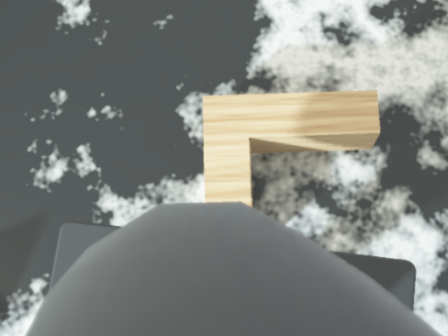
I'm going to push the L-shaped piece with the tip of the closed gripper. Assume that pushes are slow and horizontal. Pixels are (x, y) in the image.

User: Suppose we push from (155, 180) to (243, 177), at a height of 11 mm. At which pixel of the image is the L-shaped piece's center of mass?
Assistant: (267, 151)

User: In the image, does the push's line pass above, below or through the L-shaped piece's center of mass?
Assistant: Below it

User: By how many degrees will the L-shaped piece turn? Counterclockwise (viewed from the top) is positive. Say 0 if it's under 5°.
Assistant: 11
